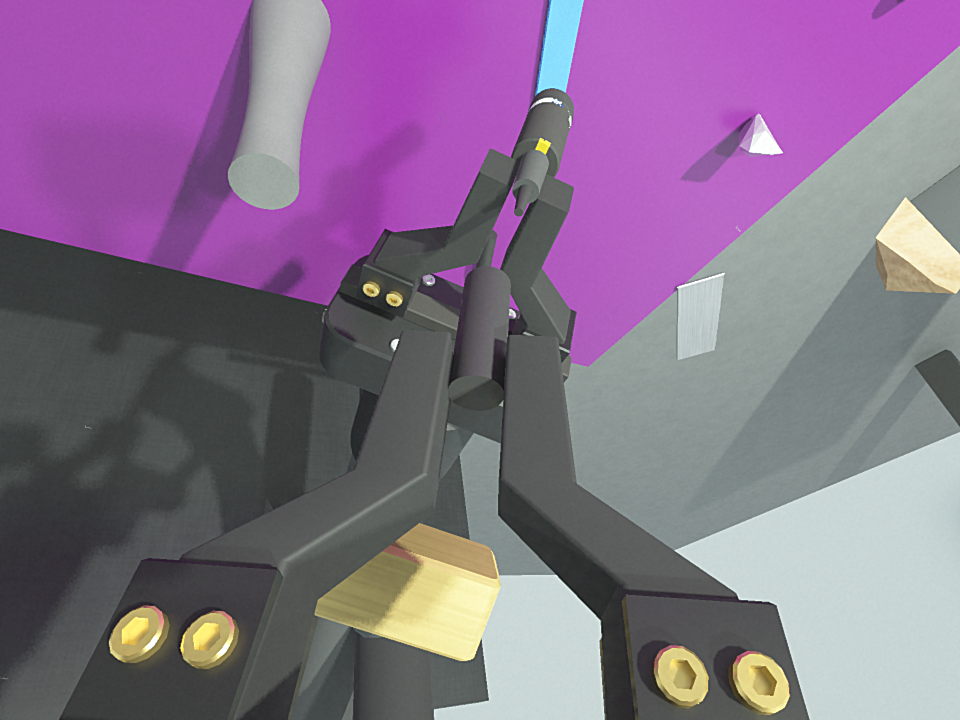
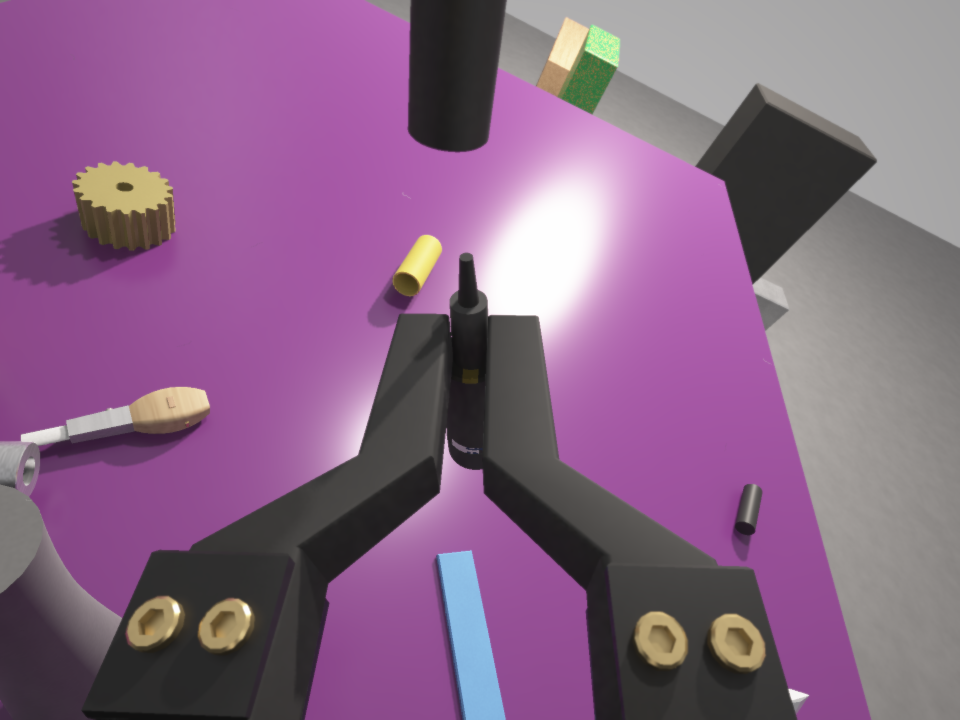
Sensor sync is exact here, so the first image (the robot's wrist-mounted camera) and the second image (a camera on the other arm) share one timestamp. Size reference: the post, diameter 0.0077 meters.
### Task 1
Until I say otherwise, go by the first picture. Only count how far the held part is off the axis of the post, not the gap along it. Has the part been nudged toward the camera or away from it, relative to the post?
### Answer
Away from it

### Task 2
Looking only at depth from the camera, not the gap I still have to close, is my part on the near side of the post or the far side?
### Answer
It's on the far side.

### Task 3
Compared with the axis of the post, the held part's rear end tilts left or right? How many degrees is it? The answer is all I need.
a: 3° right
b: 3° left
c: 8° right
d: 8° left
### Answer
c

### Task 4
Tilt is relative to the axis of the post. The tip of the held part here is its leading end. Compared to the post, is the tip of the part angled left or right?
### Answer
Left.

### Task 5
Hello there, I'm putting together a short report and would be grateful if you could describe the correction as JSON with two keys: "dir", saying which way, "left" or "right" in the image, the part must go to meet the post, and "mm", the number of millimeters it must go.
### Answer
{"dir": "right", "mm": 1.5}

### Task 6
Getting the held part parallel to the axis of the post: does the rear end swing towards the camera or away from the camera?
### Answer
away

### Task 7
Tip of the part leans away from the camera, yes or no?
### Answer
Yes
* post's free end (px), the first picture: (518, 212)
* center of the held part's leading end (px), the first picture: (487, 283)
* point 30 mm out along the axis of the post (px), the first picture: (492, 292)
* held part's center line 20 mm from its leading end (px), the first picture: (480, 350)
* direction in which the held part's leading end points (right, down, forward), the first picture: [0.07, -0.73, 0.67]
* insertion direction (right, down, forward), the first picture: [0.22, -0.72, 0.65]
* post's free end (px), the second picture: (466, 256)
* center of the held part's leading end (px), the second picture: (448, 135)
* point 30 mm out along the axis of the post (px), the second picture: (455, 60)
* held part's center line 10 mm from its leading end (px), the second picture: (455, 47)
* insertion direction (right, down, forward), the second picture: [0.02, 0.66, 0.75]
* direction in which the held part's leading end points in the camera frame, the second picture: [-0.13, 0.70, 0.71]
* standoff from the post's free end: 22.9 mm
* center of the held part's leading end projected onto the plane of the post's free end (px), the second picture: (458, 275)
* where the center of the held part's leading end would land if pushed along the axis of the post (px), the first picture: (507, 225)
